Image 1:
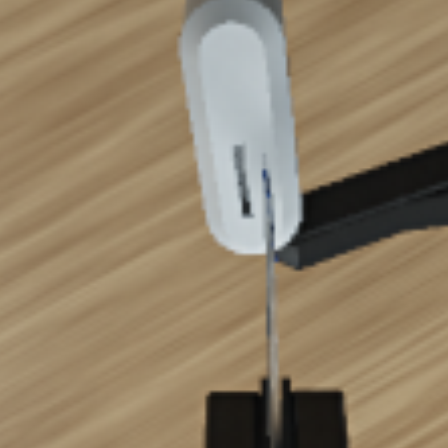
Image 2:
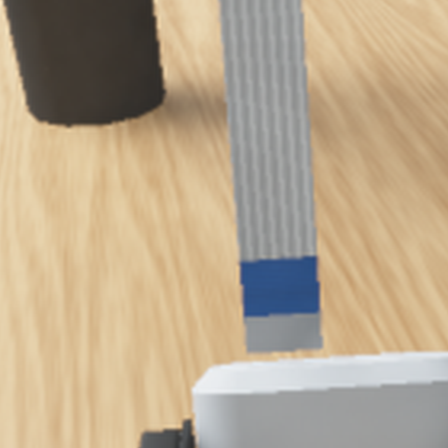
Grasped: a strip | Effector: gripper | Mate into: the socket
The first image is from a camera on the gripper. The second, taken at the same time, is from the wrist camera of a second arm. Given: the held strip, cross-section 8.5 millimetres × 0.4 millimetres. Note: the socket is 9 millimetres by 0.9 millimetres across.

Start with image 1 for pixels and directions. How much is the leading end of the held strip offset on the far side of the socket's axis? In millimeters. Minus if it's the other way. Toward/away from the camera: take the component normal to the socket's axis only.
-0.1
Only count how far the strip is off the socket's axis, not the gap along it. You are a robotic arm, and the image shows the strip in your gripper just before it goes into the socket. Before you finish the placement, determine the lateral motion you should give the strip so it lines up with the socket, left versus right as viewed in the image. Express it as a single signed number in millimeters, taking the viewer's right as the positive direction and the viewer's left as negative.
-3.1 mm
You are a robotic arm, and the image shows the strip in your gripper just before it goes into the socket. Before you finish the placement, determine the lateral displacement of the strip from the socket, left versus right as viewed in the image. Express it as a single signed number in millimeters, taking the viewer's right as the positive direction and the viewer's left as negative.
+3.1 mm
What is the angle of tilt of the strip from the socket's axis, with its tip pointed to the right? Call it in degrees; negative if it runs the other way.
0
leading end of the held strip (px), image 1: [268, 186]
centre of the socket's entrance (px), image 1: [242, 181]
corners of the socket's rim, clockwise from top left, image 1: [233, 146], [241, 145], [250, 215], [243, 215]
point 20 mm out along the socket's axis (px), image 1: [241, 268]
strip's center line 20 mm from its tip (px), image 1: [271, 275]
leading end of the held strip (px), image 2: [284, 351]
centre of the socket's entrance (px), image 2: [289, 363]
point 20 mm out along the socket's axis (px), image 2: [276, 179]
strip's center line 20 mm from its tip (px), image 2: [271, 160]
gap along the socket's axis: 1.6 mm
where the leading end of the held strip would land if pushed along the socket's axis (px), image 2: [285, 366]
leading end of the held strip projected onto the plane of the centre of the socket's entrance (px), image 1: [268, 180]
